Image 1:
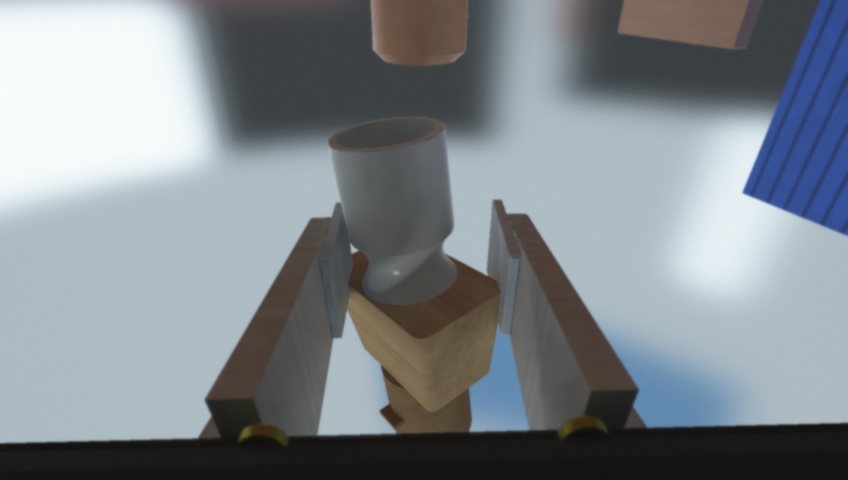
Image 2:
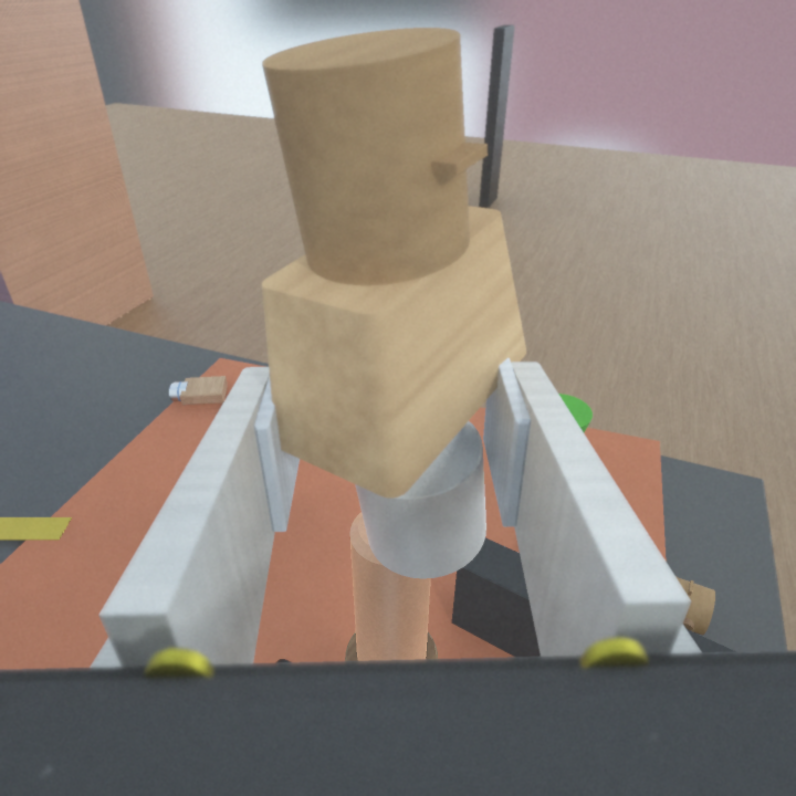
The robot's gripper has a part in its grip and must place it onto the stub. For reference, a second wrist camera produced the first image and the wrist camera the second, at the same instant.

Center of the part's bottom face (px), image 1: [385, 131]
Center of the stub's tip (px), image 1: [419, 59]
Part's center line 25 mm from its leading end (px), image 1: [403, 239]
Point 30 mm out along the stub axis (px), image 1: [419, 188]
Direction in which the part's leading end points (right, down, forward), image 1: [-0.12, -0.87, -0.47]
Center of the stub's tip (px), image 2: [391, 526]
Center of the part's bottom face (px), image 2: [426, 528]
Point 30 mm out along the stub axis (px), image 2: [391, 423]
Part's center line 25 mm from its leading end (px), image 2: [414, 437]
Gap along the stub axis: 12 mm
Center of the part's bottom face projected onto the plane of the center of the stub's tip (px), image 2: [424, 567]
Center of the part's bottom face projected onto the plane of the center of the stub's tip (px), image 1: [383, 69]
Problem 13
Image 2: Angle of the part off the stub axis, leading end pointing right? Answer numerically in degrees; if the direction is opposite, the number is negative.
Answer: 7
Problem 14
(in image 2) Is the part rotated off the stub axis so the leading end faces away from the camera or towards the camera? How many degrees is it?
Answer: 3° away
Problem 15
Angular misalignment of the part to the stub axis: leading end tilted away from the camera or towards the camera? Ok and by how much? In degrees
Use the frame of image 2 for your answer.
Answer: 3° away
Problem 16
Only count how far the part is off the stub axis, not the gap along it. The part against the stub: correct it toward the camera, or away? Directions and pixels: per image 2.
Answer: away
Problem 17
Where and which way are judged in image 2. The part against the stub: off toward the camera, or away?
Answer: toward the camera
